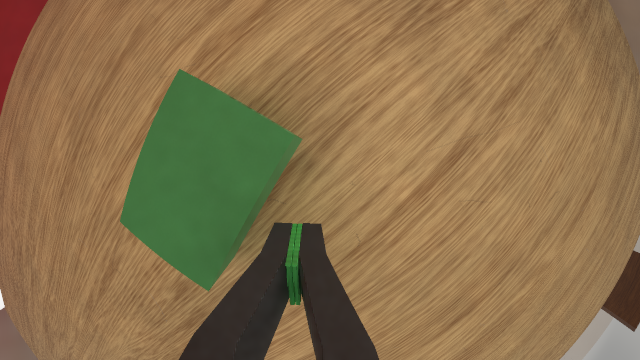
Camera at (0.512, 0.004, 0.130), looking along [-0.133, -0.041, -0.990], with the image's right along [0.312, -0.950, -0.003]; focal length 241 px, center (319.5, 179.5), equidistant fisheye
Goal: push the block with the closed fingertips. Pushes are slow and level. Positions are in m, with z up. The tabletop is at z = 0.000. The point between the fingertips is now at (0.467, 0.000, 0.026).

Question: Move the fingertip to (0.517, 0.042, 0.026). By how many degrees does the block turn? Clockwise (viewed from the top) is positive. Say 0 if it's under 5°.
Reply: -39

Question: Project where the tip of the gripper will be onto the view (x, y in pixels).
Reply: (244, 111)

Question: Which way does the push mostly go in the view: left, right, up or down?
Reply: up

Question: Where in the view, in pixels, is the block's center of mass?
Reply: (206, 179)

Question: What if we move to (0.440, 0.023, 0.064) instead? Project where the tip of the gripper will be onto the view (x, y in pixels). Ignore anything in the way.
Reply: (214, 322)

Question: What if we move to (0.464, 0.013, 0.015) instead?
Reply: (275, 233)

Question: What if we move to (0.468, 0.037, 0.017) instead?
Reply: (233, 211)

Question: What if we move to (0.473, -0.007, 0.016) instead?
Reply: (318, 229)
